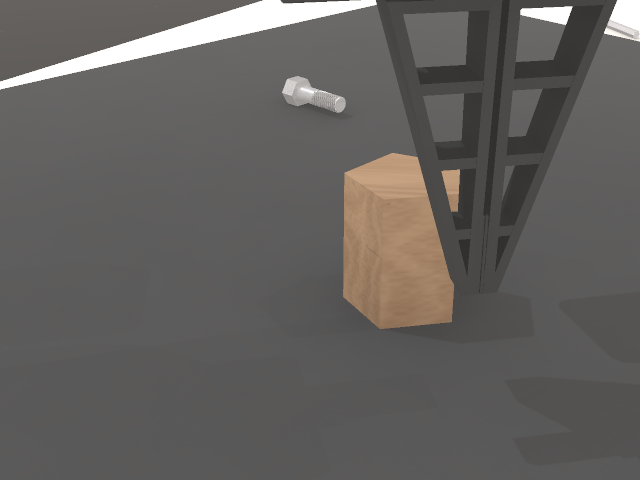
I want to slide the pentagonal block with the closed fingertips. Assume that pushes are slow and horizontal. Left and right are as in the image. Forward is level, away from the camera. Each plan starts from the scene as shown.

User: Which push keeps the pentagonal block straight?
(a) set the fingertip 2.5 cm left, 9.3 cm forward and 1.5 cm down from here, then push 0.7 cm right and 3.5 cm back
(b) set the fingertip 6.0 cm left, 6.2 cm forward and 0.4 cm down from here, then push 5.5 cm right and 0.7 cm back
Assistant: (a)

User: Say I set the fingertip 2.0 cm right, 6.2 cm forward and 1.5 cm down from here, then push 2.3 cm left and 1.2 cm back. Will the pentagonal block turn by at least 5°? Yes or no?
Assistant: No

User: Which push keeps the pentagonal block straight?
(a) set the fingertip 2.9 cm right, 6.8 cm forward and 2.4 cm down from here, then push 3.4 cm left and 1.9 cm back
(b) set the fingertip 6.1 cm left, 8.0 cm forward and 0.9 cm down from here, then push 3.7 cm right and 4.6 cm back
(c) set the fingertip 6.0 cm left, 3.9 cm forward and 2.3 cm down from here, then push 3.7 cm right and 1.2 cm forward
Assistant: (a)

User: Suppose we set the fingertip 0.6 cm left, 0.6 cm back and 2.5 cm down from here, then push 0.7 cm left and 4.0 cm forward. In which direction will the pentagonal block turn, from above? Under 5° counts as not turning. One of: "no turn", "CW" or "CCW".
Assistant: no turn
